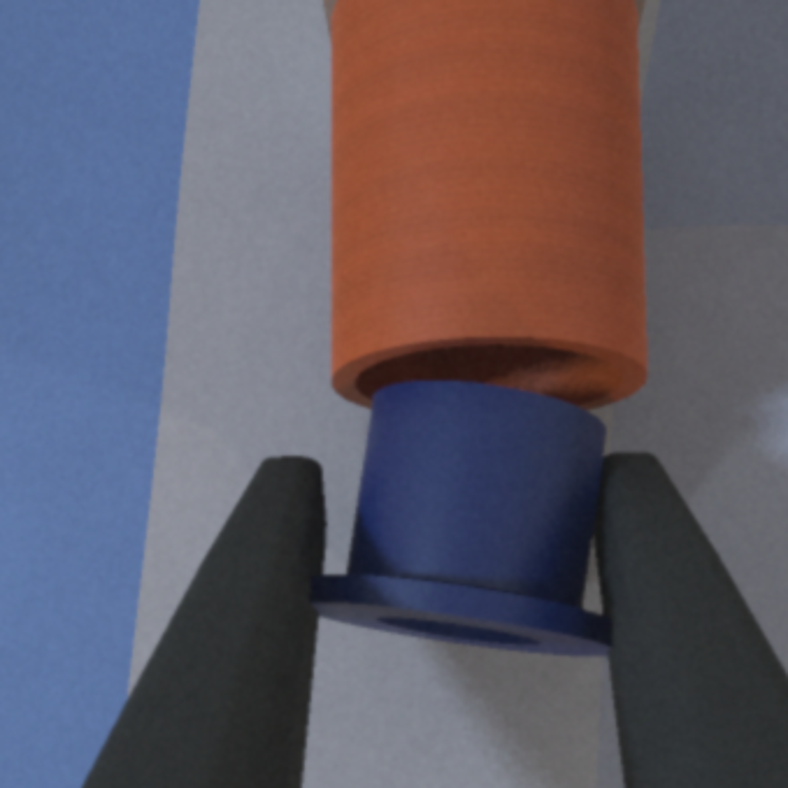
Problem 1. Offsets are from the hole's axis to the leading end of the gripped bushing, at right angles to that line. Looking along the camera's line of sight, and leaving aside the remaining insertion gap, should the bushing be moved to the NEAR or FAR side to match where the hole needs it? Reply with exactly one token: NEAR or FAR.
NEAR

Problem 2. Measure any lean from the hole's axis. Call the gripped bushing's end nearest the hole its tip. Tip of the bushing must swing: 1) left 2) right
1

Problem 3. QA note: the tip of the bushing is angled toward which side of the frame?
Right

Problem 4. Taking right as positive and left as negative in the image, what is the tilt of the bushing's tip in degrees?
9°
